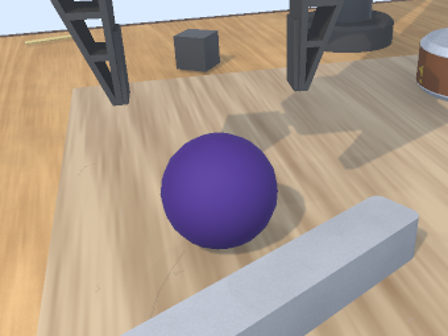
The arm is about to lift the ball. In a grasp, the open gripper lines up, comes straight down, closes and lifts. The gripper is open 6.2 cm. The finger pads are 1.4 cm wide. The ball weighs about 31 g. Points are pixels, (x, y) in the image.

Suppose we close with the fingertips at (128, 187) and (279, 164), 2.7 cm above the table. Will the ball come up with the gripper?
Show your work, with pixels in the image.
Way in: clear.
The fingers overlap it by 1.9 cm from their tips.
Width at the pads: 4.4 cm
Once gripped, the pads press on it about 10° from head-on.
Weight: about 31 g
Center of mass: (219, 191), 0.7 cm horizontally from the middle of where it's gripped
The pads can hold that.
Answer: Yes.
